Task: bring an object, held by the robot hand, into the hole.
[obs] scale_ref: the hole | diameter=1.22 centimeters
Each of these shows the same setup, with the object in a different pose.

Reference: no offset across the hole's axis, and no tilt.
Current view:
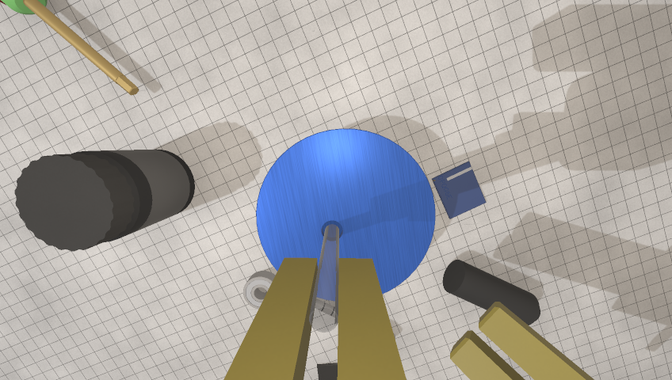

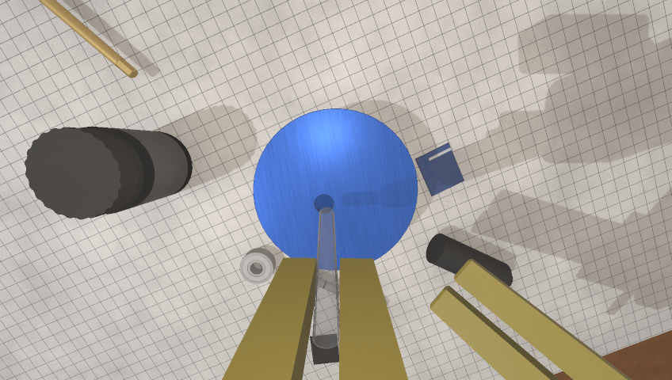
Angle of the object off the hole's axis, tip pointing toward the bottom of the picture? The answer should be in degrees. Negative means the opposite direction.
-13
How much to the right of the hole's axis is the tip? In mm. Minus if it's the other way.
2
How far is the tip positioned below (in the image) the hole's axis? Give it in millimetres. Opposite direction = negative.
2

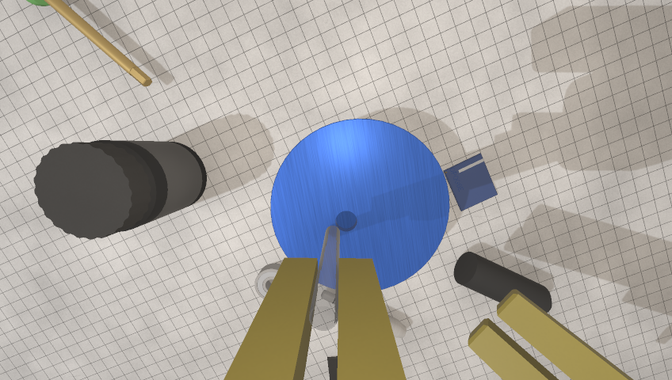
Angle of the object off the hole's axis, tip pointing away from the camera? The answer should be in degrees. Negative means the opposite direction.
1
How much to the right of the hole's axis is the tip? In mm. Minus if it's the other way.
-8
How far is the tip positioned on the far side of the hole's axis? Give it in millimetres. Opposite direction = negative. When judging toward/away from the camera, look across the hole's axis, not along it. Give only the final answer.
6

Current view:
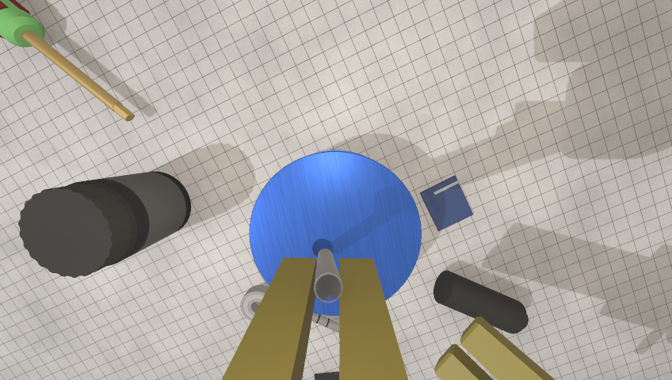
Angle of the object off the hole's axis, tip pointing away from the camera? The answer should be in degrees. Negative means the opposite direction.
18
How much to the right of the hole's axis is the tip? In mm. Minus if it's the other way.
2
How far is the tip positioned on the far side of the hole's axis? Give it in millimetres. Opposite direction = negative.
1

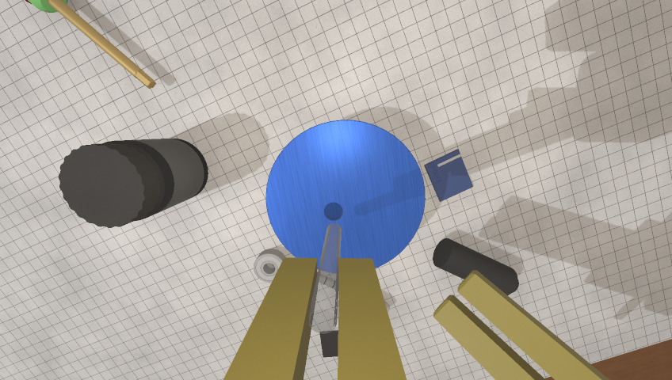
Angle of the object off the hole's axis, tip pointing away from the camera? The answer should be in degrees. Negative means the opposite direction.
2
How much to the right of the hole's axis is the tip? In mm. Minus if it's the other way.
1
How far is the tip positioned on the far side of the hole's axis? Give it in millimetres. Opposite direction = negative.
4

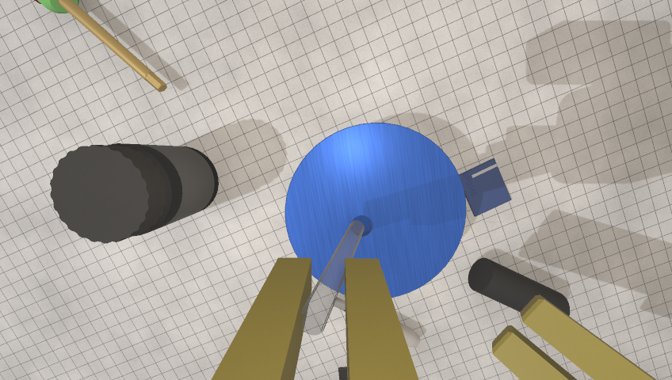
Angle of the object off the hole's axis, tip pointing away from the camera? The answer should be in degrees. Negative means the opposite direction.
-2
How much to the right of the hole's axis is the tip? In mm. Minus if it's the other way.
-3

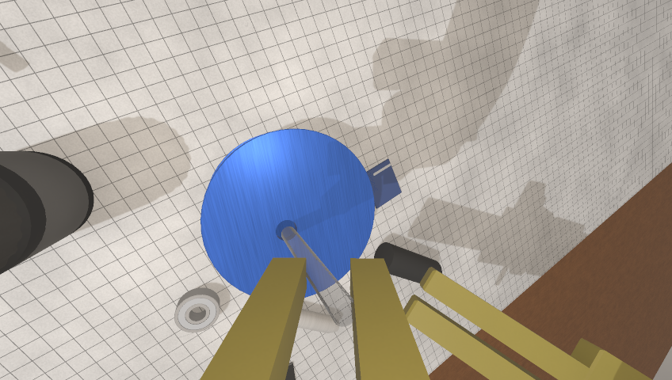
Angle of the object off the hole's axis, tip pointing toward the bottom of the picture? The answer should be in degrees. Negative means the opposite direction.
0
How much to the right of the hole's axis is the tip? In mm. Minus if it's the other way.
0
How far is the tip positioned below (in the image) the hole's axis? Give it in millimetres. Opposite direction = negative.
0

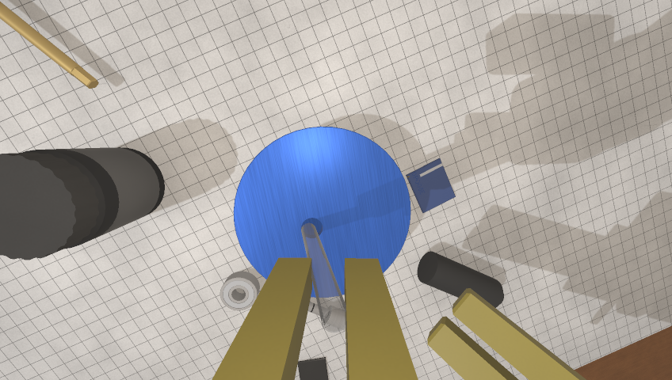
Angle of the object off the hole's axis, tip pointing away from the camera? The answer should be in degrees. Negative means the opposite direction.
0
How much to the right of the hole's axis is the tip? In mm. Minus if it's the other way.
-2
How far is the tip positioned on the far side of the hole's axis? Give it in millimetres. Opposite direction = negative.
0
